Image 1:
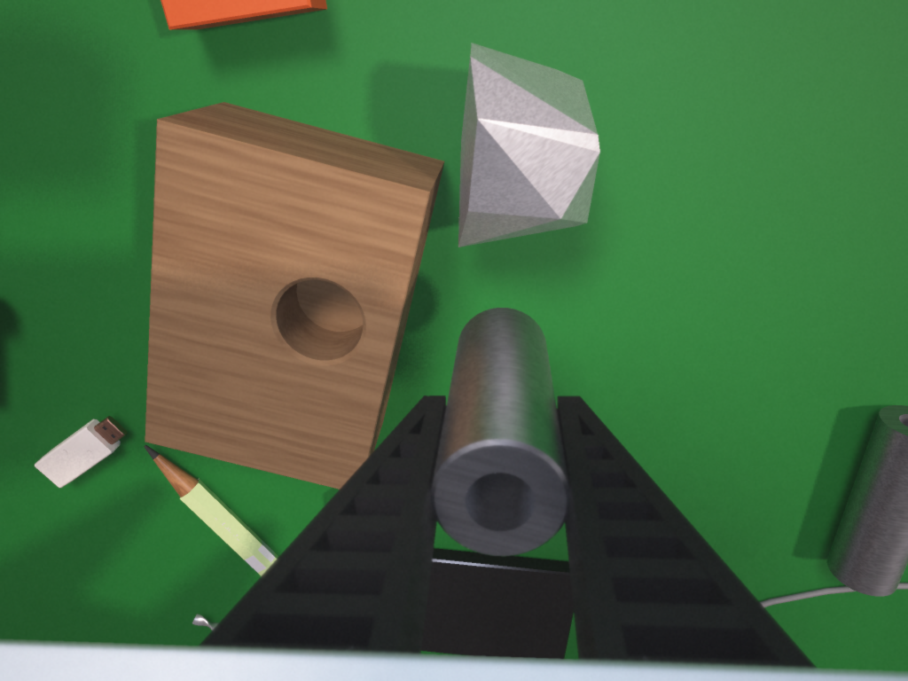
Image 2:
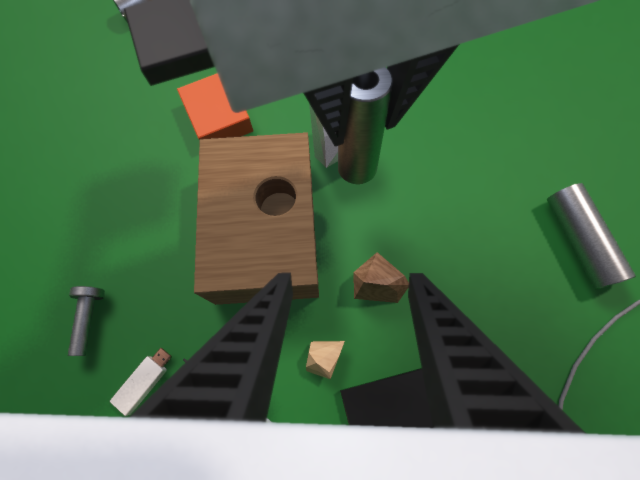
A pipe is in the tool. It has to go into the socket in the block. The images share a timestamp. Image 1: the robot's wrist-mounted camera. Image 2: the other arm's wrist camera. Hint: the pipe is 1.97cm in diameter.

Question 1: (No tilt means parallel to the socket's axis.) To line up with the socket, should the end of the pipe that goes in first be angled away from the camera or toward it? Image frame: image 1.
toward

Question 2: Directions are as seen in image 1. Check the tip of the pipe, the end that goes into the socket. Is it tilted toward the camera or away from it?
Away from it

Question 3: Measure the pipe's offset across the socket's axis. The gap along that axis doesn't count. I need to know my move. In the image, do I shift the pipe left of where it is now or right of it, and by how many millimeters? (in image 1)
Left of it, 42 mm

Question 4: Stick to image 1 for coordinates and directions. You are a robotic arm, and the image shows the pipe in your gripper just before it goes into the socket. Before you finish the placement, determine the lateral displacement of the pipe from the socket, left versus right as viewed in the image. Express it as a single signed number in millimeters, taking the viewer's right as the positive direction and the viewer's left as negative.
+42 mm
